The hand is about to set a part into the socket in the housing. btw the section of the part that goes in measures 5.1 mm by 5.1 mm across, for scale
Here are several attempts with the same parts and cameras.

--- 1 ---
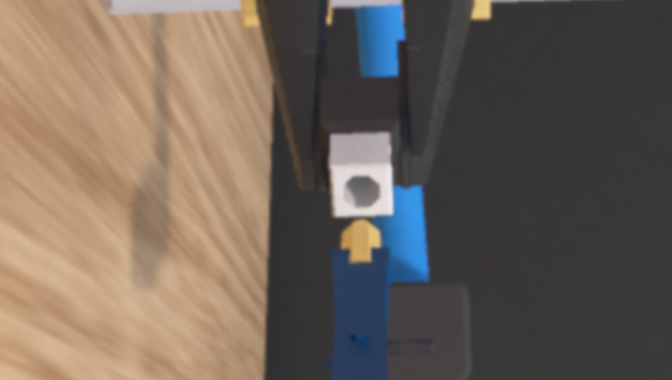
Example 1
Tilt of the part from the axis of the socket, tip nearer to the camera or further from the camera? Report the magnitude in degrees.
0.0 degrees
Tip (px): (361, 229)

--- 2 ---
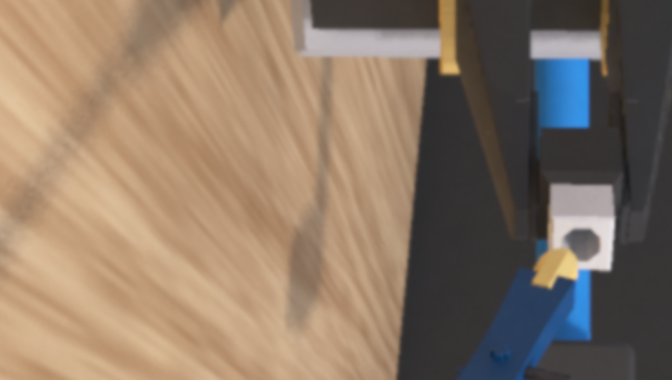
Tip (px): (564, 257)

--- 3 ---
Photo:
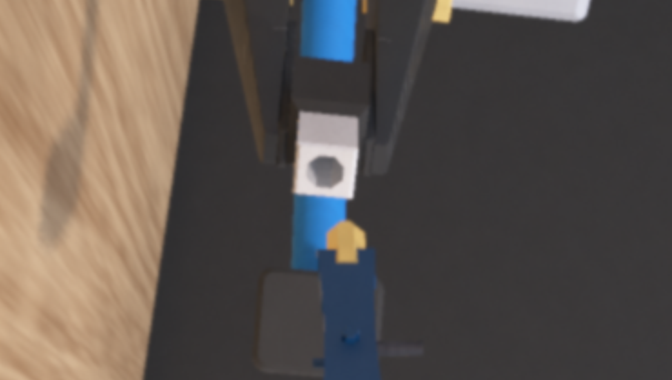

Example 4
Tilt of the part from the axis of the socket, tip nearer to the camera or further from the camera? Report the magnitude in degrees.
0.2 degrees further
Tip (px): (344, 230)
